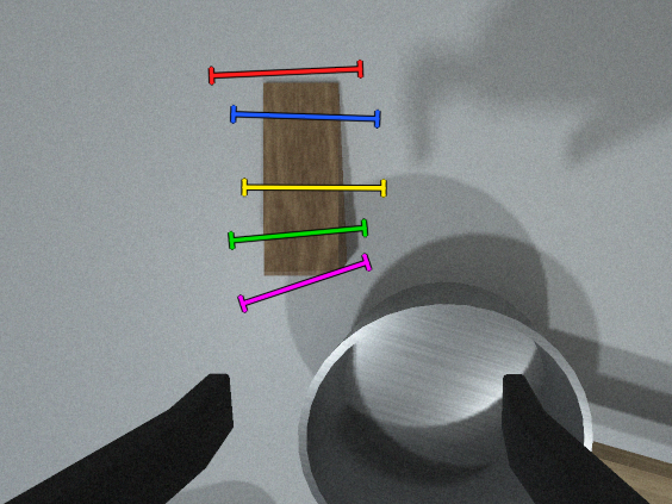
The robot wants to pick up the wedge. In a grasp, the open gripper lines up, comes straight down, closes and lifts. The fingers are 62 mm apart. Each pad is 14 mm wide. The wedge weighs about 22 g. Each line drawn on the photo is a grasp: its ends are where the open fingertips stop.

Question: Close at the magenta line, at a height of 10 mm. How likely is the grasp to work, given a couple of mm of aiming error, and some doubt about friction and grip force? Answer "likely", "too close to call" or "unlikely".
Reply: unlikely
